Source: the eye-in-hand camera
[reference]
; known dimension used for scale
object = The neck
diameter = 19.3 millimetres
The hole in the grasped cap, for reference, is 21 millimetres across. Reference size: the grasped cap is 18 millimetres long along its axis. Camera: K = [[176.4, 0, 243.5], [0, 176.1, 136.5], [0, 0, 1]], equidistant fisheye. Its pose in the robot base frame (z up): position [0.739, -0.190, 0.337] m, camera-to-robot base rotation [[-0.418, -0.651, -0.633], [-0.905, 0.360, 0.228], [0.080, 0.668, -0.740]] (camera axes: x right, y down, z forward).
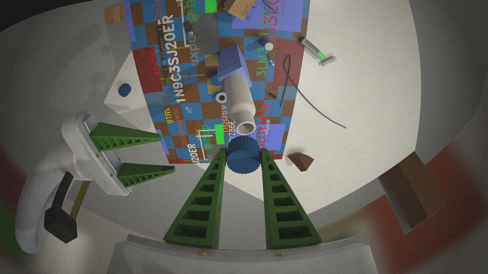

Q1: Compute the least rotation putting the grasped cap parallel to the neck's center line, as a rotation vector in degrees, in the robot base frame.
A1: [2, -18, 0]
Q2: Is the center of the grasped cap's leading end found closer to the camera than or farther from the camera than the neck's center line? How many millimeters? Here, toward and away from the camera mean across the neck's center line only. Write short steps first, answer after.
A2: Leading end at [243, 148], neck at [245, 128]
Gap along the axis ≈ 23.7 mm
Pushed straight on, it lands at [239, 127]
Its miss has a component of 2.7 px closer to the camera
Scale that way ≈ 0.68 px/mm
Offset = 2.7 / 0.68 = 4.0 mm
Answer: Closer, 4.0 mm
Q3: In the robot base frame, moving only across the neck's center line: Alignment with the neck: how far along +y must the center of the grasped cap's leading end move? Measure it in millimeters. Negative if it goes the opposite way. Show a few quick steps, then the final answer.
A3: Move right ≈ 5.4 mm, along [-0.28, -0.96, -0.05]
Move farther from the camera ≈ 4.0 mm, along [-0.94, 0.28, -0.18]
y: 5.4 × -0.96 + 4.0 × 0.28 = -4.1 mm
Answer: -4.1
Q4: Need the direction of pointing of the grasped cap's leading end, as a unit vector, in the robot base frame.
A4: [-0.13, -0.03, -0.99]
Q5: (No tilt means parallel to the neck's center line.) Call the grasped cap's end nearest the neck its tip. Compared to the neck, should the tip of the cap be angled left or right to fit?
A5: Left.
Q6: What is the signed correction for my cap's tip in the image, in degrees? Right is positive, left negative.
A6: -7°
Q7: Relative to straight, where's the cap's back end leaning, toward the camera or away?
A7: It's leaning toward the camera.
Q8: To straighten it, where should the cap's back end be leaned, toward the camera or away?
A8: It should be leaned away from the camera.
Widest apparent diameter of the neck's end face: 20 px
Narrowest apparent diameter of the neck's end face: 13 px
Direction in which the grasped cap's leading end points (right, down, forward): [0.01, -0.59, 0.81]
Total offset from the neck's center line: 6.7 mm
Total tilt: 19°
